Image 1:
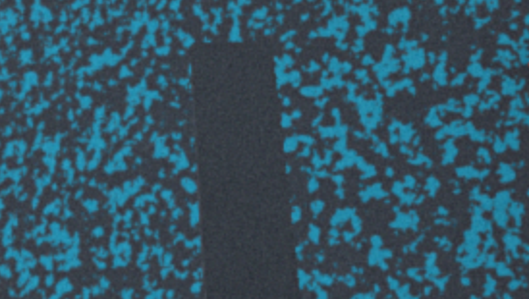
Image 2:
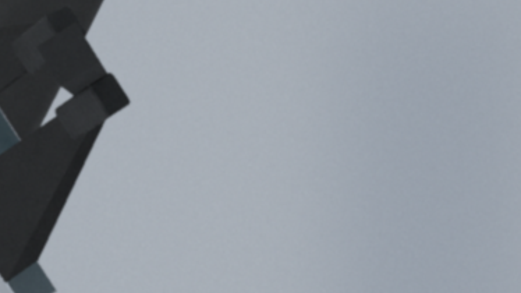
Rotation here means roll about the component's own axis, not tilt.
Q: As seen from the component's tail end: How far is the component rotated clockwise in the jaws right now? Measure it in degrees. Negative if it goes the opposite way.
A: -1
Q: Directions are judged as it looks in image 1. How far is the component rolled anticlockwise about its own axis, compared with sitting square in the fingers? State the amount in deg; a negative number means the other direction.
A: 1
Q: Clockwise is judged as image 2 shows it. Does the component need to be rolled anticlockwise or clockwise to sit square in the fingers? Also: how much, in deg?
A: Anticlockwise, 1°
